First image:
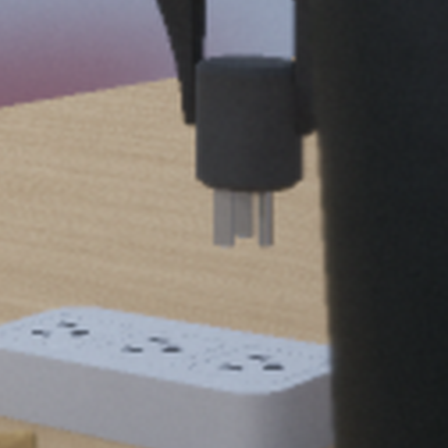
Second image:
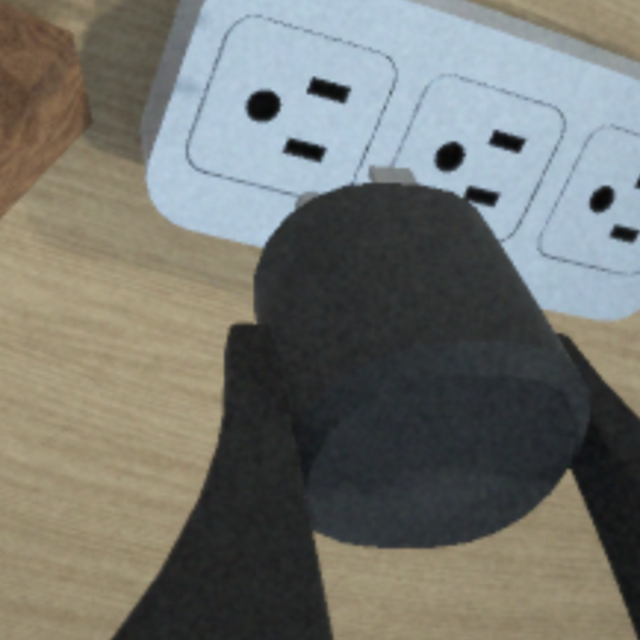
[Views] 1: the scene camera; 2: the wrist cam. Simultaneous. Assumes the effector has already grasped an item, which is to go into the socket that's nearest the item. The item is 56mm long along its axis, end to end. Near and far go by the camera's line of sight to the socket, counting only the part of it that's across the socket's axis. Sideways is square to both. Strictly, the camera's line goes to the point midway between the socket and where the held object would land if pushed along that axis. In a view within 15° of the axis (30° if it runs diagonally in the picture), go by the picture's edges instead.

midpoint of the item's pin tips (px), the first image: x=248, y=243
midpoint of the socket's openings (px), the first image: x=258, y=364
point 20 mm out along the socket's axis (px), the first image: x=255, y=300
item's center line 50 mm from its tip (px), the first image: x=249, y=81
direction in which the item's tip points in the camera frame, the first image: [0.00, 1.00, 0.08]
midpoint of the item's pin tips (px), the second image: x=347, y=206
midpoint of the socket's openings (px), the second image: x=292, y=114
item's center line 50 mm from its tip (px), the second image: x=432, y=430
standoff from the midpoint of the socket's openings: 0.0377 m
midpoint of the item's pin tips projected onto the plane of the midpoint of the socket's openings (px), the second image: x=297, y=107
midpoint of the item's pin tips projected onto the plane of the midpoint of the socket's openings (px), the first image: x=254, y=365
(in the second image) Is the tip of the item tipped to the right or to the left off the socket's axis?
right
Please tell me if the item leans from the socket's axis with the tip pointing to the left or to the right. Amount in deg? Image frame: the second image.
right, 2°
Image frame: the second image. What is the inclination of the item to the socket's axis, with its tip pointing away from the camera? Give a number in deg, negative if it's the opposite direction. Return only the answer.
+2
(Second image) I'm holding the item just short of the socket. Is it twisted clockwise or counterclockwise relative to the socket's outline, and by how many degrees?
Counterclockwise, 12 degrees.
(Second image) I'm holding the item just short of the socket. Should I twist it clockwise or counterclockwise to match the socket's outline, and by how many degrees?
Clockwise, 12 degrees.
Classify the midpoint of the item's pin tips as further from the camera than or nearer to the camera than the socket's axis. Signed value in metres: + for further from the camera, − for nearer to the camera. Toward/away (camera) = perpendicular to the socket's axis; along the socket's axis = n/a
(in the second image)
-0.0007
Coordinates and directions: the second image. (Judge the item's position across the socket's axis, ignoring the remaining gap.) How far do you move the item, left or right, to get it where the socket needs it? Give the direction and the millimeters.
1.3 mm left
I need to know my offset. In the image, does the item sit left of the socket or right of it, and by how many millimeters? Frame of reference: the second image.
Right of it, 1.3 mm
